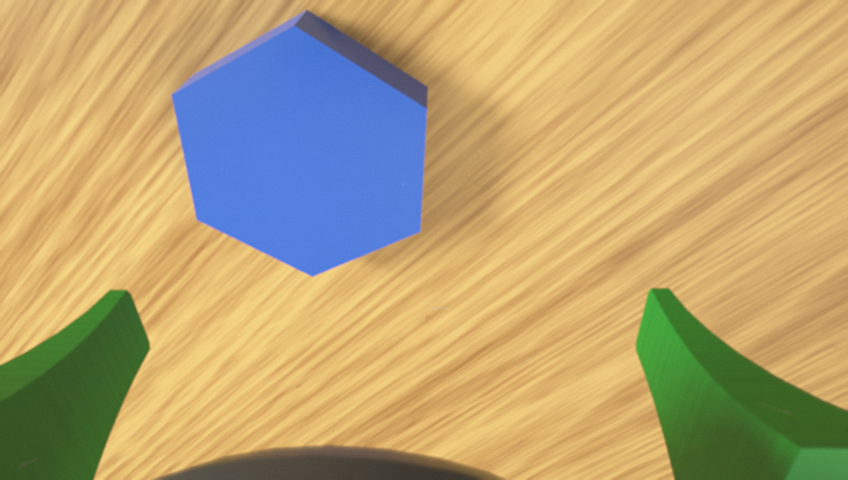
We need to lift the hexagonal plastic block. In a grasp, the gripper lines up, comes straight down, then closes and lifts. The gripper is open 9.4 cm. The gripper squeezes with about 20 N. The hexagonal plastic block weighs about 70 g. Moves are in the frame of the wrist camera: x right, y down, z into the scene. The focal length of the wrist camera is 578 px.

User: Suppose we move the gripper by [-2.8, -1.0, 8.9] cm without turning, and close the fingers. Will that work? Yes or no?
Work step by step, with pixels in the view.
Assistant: Open fingertips: [184, 255] and [458, 253]
Their height above the table: 1.1 cm
Way in: clear.
The fingers overlap it by 0.7 cm from their tips.
They meet a corner or a slope.
That's too steep for friction to hold.
Answer: No
